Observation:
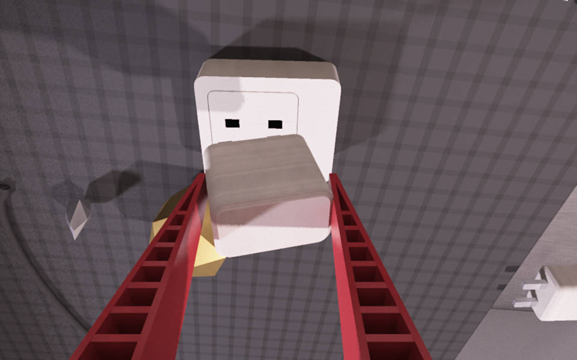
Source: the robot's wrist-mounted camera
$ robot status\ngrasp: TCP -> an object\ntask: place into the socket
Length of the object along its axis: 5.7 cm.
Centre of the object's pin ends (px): (249, 141)
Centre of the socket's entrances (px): (253, 123)
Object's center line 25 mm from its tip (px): (259, 173)
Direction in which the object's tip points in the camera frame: [-0.23, -0.59, 0.77]
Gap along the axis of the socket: 26.9 mm
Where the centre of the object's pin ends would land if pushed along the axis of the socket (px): (253, 113)
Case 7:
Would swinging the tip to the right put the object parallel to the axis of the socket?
Yes
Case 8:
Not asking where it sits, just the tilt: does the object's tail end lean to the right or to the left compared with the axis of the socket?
Right
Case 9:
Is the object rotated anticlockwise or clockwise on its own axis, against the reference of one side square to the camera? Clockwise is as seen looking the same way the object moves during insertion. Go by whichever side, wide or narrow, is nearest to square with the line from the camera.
Clockwise
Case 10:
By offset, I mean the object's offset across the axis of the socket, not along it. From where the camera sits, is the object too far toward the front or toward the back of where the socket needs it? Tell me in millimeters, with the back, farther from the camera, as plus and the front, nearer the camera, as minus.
-6.0 mm
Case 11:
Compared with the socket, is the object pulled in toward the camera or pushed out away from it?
Pulled in
